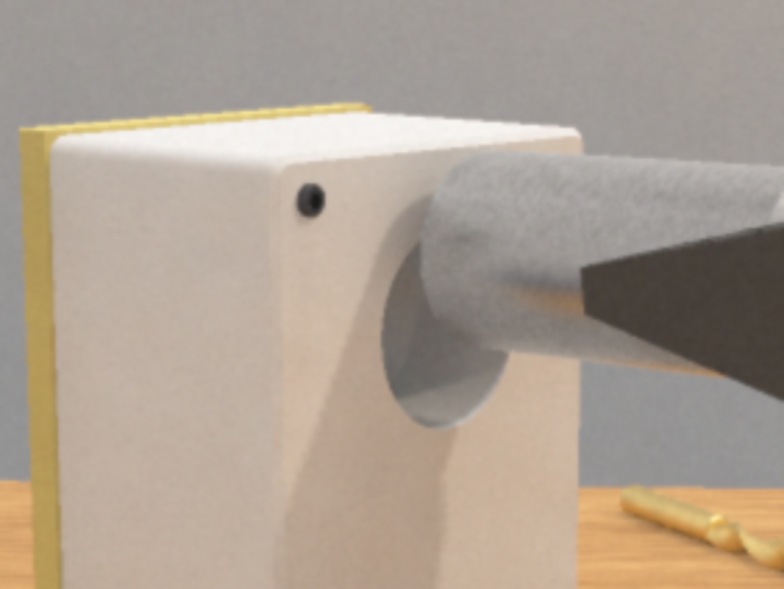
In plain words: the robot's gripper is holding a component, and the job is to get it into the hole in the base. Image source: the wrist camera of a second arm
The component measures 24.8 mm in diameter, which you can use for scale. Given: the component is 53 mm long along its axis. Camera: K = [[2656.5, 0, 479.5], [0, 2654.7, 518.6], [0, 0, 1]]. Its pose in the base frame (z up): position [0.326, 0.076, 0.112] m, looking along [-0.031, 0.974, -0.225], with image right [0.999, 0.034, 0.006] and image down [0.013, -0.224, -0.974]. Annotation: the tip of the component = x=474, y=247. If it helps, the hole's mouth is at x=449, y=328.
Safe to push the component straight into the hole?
Not yet. Move the component 10.4 mm toward the bottom of the picture and 1.7 mm away from the viewer. Then push it straight in.
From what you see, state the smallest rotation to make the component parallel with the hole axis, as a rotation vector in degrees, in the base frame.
[1, 1, 0]
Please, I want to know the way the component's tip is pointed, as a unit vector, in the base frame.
[-0.78, 0.62, -0.02]
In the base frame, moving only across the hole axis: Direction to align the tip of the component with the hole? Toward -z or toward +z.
-z
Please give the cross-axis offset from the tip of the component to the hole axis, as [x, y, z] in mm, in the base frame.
[-0.1, -0.2, -10.6]
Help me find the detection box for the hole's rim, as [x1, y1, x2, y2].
[381, 226, 513, 429]
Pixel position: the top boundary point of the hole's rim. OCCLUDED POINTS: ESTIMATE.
x=462, y=226
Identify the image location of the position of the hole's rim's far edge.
x=513, y=334
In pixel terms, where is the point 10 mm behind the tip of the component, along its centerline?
x=536, y=253
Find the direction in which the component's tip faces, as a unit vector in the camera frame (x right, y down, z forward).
[-0.76, -0.13, 0.64]
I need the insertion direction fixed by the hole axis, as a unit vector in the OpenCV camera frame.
[-0.76, -0.15, 0.63]
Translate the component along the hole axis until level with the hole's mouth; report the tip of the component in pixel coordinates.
x=451, y=245
